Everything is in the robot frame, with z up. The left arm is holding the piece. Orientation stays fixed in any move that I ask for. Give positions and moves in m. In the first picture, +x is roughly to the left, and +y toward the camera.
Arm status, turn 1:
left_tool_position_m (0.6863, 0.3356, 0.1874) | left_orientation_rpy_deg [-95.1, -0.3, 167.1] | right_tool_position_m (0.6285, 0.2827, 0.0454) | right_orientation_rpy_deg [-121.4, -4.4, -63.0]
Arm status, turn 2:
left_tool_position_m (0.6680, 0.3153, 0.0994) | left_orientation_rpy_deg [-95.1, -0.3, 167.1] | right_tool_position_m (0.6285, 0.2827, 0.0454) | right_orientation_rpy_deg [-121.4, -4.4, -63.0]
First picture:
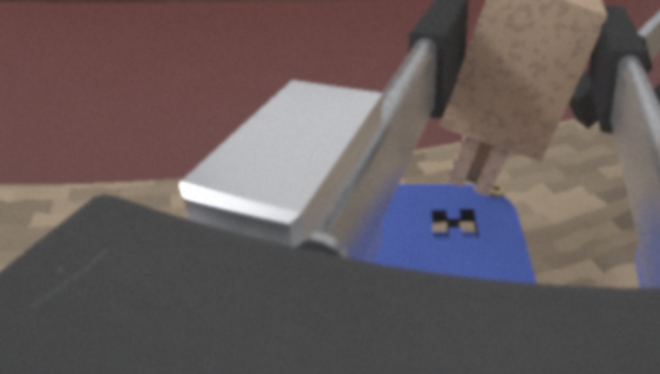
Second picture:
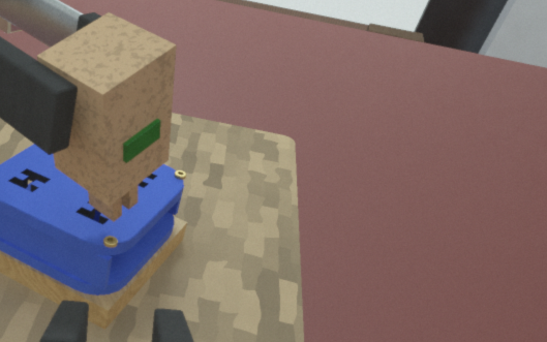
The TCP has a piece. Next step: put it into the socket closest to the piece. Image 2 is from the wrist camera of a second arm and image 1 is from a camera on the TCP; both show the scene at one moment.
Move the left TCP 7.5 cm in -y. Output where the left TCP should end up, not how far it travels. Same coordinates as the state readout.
(0.6680, 0.2403, 0.0994)
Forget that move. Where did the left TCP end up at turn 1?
(0.6863, 0.3356, 0.1874)
